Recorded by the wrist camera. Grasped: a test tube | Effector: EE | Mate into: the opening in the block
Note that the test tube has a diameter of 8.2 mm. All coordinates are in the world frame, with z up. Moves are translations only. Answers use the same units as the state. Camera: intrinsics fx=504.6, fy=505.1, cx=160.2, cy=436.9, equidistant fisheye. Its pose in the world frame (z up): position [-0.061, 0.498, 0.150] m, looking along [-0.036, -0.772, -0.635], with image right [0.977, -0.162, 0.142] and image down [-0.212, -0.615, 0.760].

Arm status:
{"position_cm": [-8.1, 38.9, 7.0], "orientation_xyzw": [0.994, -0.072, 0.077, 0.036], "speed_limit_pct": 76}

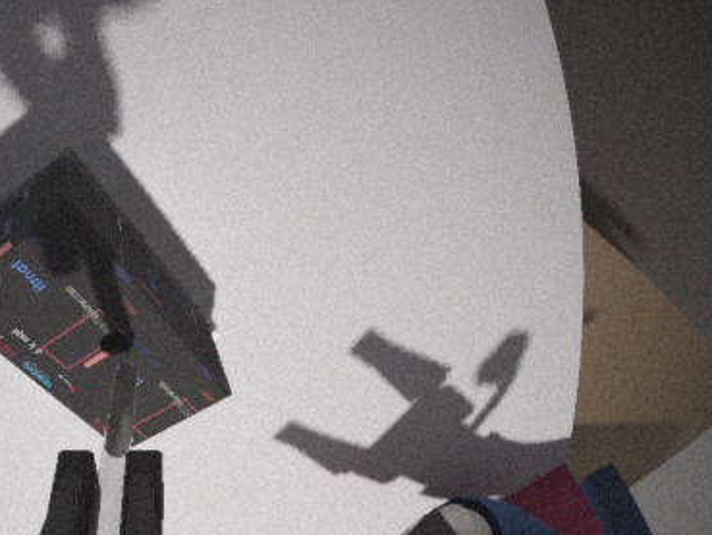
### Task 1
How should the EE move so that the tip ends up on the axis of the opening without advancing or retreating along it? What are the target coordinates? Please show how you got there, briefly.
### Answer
Now at [-8.1, 38.9, 7.0]
Move by [-0.4, 0.7, 0.0]
x: -8.1 - 0.4 = -8.5
y: 38.9 + 0.7 = 39.6
z: 7.0 + 0.0 = 7.0
Answer: [-8.5, 39.6, 7.0]
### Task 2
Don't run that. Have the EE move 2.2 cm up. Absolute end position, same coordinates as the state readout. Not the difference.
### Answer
[-8.1, 38.9, 9.2]
